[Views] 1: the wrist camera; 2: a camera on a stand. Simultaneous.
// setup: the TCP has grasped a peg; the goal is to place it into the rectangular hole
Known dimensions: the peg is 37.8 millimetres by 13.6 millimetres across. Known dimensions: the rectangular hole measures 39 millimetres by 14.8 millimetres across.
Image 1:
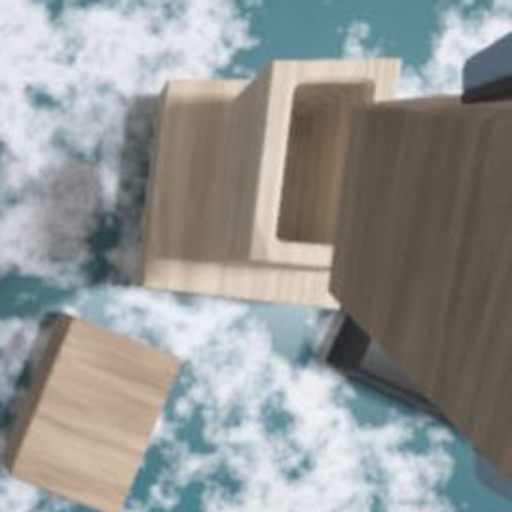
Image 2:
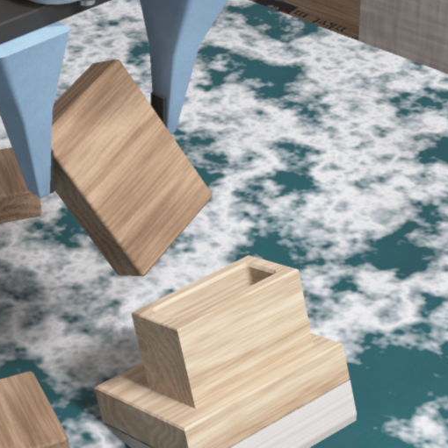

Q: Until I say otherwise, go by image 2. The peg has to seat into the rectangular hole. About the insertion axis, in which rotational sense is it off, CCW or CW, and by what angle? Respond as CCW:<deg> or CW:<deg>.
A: CCW:7
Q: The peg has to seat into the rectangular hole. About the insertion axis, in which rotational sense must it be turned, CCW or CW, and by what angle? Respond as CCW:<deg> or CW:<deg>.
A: CW:7
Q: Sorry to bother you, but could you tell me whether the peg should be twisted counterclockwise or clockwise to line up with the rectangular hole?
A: Clockwise
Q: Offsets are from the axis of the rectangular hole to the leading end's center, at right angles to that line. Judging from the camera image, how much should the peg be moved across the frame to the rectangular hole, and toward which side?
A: 11.0 mm toward the right
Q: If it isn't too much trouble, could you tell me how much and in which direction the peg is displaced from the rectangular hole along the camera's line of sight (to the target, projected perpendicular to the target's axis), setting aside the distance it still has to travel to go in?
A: 7.1 mm toward the camera
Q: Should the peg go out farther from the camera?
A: Yes
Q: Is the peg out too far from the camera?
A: No
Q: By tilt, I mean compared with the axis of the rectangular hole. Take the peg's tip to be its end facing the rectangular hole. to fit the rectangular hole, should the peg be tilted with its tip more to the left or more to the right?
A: left
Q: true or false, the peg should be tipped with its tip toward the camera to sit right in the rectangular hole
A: true
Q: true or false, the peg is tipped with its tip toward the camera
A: false
